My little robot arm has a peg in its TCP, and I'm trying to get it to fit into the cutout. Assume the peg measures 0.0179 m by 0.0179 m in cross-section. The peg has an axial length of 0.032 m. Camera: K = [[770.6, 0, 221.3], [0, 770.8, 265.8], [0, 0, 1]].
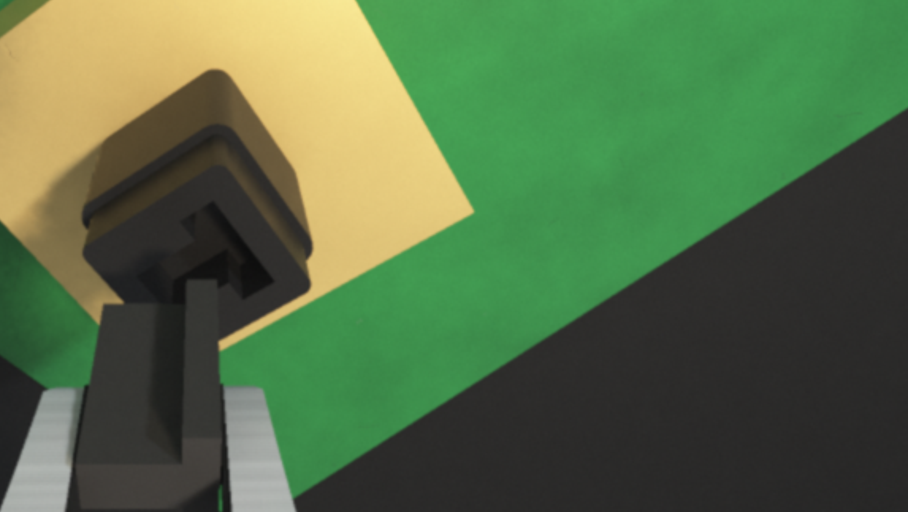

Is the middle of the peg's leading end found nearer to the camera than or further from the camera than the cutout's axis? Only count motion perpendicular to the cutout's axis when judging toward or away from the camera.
nearer

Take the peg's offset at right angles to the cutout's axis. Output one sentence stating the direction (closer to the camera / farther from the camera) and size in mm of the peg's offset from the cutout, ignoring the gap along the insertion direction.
The peg is 1.2 mm closer to the camera.

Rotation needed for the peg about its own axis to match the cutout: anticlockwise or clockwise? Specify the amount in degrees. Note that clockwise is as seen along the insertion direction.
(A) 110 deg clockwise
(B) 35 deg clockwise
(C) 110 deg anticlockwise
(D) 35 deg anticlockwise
D

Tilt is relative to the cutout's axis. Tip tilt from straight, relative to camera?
3° toward the camera.

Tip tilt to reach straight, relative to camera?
3° away from the camera.

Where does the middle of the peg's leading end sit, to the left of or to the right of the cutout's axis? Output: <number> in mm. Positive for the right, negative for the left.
-6.1

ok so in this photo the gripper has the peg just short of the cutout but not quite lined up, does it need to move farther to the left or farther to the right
farther to the right

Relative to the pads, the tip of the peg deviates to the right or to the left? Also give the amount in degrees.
right, 1 deg
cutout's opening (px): [198, 270]
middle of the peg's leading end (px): [160, 324]
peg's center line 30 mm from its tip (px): [150, 471]
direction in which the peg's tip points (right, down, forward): [-0.02, -0.57, 0.82]
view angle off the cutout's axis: 32 deg
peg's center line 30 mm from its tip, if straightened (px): [149, 463]
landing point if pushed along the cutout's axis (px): [165, 263]
